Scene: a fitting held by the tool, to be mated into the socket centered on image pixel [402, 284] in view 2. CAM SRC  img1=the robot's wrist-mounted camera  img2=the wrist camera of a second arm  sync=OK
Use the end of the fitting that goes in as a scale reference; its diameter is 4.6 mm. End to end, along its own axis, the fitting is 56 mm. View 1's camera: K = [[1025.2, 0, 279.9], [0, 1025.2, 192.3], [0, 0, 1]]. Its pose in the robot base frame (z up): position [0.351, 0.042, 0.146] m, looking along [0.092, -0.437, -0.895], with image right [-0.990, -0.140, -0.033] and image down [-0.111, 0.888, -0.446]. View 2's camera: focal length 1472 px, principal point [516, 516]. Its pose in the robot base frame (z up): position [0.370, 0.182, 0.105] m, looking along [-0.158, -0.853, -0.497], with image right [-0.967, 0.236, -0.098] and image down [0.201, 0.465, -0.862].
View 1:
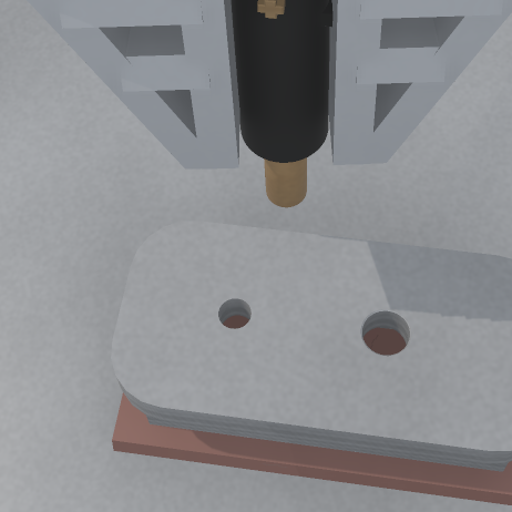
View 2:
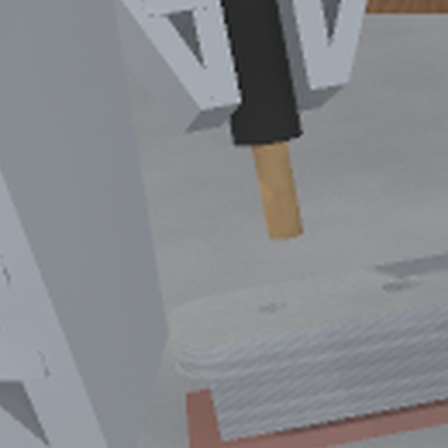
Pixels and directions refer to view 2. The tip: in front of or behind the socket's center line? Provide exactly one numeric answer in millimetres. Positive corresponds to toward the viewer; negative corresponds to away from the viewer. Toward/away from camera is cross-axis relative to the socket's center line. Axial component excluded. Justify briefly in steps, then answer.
View 2: tip at [286, 235], socket at [402, 284]
View 1: tip at [286, 190], socket at [386, 332]
Let g be the gap along the axis, d the offset away from view 2's camera, and s the offset to the right in view 2
s ≈ -13.8 mm
In view 2 it looks 8.5 mm out along the axis: 0.96 g + 0.27 d + 0.01 s = 8.5
In view 1 it looks 13.6 mm out along the axis: 0.41 g + 0.91 d - 0.02 s = 13.6
Solving: g = 5.6 mm, d = 12.1 mm
=> -12.1
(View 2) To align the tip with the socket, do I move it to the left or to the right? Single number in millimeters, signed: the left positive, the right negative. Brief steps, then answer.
Tip at [286, 235], socket at [402, 284]
Gap along the axis ≈ 5.6 mm
Pushed straight in, it lands at [294, 276]
Its miss has a component of 105.8 px to the left
Scale that way ≈ 7.67 px/mm
Offset = 105.8 / 7.67 = 13.8 mm
=> -13.8
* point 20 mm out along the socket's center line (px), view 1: [400, 245]
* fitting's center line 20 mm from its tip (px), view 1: [283, 82]
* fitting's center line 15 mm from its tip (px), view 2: [264, 120]
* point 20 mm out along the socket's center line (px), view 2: [378, 125]
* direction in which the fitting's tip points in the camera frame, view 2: [0.12, 0.90, 0.42]
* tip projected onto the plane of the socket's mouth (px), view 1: [287, 215]
